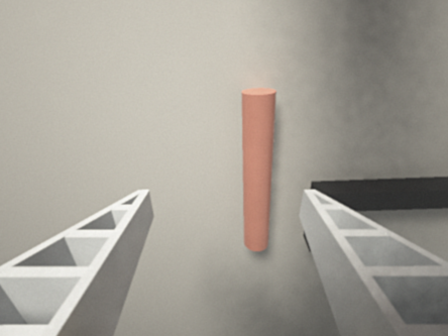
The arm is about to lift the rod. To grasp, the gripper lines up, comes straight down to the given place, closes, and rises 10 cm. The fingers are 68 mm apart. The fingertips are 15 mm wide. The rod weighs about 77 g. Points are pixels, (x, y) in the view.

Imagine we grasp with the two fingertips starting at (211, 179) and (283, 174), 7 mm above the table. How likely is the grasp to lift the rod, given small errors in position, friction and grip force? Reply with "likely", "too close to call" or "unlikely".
likely
